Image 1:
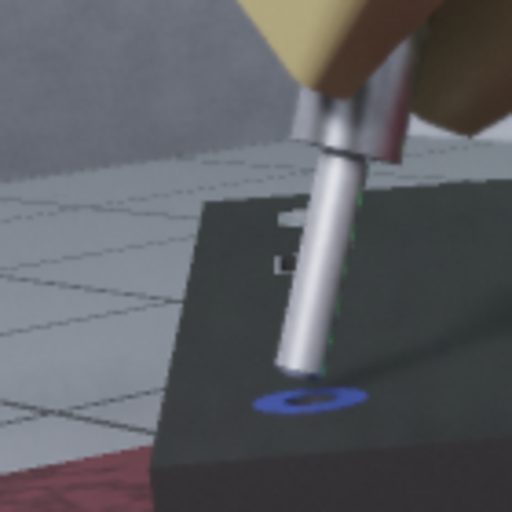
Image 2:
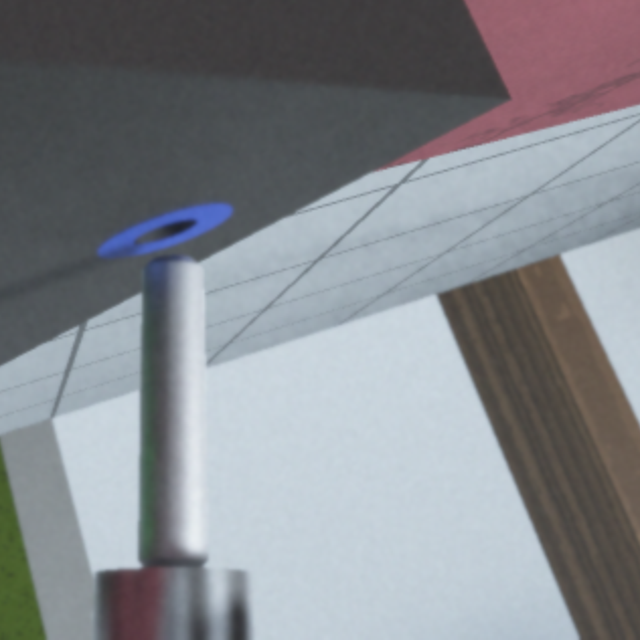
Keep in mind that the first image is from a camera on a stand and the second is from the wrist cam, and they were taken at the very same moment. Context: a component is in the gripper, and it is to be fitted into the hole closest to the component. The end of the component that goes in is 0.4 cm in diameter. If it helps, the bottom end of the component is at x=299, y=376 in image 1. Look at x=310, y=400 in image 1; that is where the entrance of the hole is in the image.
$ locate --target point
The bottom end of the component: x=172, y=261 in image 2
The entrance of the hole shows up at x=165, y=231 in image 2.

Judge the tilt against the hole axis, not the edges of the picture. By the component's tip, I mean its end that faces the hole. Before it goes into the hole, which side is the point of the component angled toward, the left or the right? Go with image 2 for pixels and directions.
It's angled toward the right.
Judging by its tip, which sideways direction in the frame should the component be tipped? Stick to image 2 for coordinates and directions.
Left
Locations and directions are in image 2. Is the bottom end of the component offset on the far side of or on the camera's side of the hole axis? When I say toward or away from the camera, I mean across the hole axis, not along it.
Far side
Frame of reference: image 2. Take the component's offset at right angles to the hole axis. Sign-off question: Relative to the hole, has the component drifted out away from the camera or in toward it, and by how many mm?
Out away from the camera, 1 mm
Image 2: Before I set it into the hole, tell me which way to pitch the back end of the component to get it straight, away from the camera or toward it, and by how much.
Away from the camera by 8°
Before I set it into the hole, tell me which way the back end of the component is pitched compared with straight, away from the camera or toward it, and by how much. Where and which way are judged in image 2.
Toward the camera by 8°
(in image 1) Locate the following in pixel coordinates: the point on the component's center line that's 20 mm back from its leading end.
x=351, y=126
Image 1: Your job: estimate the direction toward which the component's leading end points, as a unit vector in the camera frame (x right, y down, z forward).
[-0.23, 0.96, 0.18]
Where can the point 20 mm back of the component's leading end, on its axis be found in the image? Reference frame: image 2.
x=172, y=613
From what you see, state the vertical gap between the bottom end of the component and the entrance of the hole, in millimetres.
2 mm
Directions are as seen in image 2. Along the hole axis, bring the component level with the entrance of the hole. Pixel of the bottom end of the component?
x=164, y=235
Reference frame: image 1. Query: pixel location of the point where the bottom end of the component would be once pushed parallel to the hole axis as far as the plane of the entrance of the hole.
x=301, y=399
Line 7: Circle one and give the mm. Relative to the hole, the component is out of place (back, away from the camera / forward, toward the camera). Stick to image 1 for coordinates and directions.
Back, away from the camera, 1 mm
